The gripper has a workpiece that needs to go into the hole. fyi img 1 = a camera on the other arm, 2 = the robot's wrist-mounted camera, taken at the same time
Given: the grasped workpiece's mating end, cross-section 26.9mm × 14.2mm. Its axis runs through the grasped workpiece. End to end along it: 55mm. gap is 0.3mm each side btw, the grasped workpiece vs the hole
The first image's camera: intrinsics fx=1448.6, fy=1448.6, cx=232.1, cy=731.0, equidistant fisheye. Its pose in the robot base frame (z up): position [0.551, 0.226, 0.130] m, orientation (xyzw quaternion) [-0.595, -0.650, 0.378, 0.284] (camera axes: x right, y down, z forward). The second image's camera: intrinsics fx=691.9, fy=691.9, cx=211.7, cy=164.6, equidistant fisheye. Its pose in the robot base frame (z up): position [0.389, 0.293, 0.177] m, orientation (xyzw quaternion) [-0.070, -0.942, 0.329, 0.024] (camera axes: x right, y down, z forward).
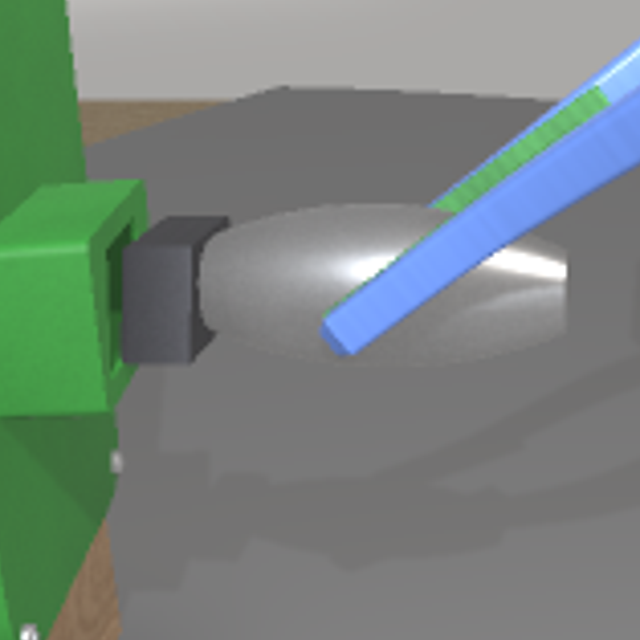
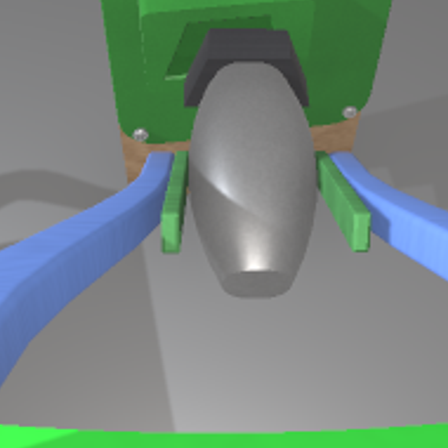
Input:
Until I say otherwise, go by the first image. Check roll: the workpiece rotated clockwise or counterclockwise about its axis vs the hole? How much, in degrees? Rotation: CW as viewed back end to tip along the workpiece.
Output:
0°
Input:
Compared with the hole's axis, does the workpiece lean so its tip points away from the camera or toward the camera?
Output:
away
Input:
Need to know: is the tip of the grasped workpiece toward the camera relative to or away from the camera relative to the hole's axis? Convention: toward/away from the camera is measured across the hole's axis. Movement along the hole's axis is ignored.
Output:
away
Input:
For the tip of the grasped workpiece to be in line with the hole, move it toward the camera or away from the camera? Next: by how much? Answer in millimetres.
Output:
3 mm toward
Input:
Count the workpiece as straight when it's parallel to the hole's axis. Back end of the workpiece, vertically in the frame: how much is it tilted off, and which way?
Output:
3°, down
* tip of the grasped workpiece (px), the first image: (147, 281)
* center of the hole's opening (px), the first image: (127, 289)
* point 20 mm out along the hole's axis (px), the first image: (278, 282)
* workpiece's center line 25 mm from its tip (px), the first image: (330, 283)
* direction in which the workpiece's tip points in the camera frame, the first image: [-0.96, -0.09, 0.27]
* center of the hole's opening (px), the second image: (228, 47)
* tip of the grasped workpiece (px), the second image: (246, 52)
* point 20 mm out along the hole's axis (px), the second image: (245, 114)
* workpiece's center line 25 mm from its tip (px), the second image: (251, 142)
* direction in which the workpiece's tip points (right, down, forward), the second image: [0.00, -0.79, 0.62]
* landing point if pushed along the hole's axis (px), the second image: (244, 46)
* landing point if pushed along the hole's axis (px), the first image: (132, 282)
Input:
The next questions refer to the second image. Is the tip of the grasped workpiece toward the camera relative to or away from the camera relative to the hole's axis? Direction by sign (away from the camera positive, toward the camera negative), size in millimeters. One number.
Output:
1
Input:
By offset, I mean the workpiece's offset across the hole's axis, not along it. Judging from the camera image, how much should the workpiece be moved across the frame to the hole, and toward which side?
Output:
3 mm toward the left
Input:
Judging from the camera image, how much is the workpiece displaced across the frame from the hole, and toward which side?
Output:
3 mm toward the right
